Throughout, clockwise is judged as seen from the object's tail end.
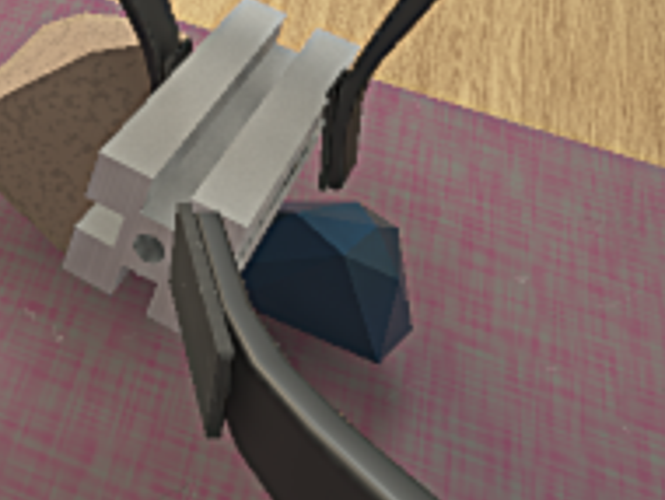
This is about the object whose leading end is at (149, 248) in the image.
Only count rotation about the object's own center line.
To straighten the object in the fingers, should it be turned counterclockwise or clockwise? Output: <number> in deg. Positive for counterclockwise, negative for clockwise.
-16
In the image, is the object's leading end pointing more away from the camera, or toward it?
Toward
